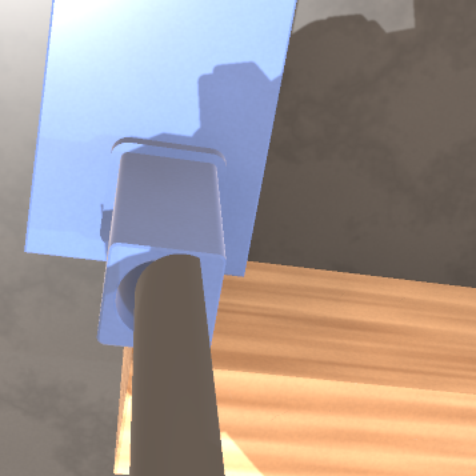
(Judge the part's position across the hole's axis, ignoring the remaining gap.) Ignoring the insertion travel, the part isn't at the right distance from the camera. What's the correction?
Move it farther from the camera.

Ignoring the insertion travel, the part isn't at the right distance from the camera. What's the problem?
It's too close to the camera.

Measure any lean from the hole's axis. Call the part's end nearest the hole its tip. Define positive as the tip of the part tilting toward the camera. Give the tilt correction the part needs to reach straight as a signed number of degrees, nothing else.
4

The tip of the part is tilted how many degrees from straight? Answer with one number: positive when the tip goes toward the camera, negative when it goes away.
-4°

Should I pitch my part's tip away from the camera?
No.

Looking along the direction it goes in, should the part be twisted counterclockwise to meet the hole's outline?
No.

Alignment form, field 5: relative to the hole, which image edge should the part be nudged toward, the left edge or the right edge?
Left edge

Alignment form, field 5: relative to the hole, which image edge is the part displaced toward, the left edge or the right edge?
Right edge

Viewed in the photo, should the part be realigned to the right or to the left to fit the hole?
Left
